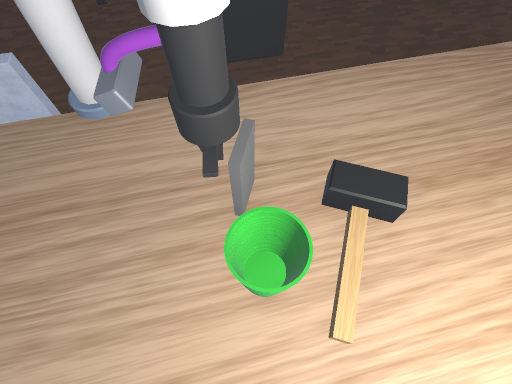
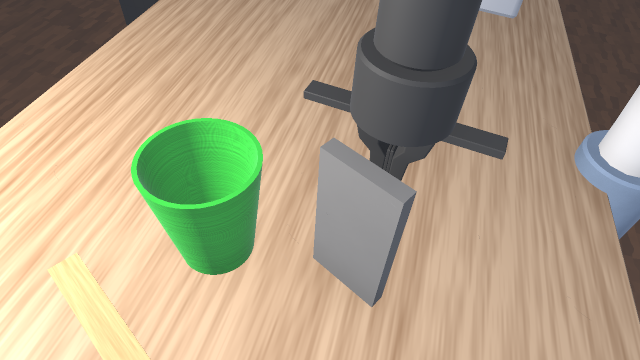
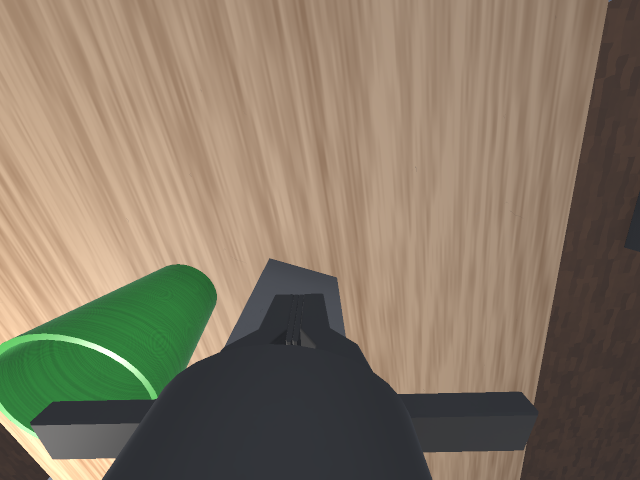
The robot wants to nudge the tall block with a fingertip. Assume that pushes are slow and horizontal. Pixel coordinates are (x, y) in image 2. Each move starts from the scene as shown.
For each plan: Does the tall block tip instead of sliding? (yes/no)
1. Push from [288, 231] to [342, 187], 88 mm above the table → yes
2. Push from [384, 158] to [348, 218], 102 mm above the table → yes
